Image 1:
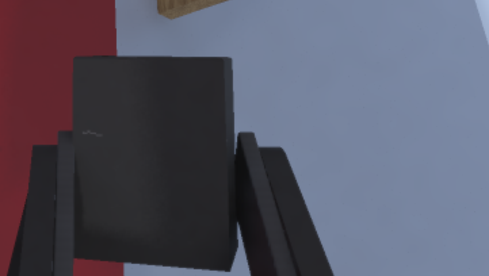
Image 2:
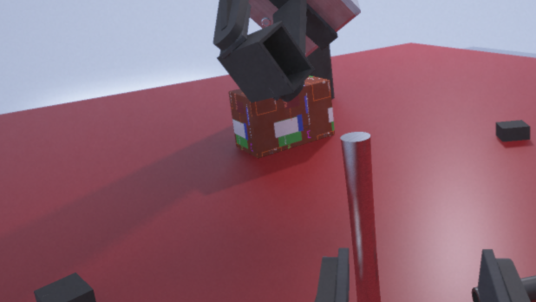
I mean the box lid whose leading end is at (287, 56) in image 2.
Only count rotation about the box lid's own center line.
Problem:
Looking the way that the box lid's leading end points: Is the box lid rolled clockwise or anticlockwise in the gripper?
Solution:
anticlockwise
